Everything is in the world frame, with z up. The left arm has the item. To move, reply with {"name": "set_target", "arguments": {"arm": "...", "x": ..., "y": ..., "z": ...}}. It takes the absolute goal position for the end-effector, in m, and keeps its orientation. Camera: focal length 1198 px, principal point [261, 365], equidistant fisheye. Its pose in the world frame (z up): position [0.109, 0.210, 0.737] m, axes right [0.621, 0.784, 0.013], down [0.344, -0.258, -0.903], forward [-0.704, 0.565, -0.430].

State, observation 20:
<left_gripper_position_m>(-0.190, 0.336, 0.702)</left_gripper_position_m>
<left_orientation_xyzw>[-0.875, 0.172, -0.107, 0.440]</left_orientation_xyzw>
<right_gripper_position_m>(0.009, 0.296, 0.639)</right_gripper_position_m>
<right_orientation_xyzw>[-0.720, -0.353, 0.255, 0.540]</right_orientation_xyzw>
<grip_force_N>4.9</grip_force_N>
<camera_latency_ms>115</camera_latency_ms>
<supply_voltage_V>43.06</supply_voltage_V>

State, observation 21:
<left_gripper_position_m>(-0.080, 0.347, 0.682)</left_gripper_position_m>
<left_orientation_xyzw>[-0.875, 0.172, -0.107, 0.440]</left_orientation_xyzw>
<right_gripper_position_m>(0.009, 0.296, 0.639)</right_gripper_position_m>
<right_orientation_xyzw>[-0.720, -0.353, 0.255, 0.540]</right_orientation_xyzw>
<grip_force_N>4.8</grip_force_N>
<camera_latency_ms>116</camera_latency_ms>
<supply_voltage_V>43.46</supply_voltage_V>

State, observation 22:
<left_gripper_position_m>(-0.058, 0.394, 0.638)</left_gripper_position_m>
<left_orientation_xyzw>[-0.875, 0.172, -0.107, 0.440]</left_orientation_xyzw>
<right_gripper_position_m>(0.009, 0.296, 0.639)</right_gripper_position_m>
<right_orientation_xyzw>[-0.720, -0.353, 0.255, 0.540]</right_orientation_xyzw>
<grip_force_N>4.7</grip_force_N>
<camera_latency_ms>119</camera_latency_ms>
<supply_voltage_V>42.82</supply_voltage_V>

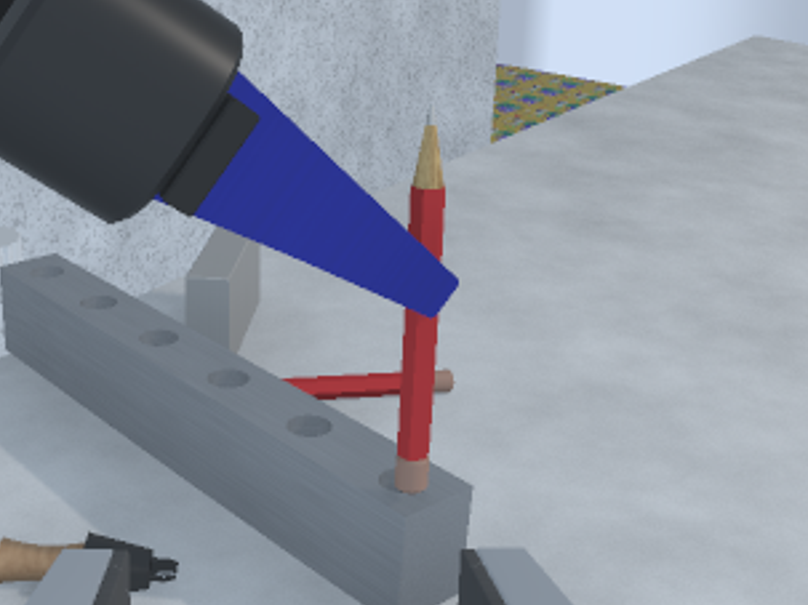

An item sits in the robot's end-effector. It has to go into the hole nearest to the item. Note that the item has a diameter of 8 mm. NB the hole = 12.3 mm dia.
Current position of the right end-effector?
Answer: (0.009, 0.296, 0.639)

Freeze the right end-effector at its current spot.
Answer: {"name": "set_target", "arguments": {"arm": "right", "x": 0.009, "y": 0.296, "z": 0.639}}
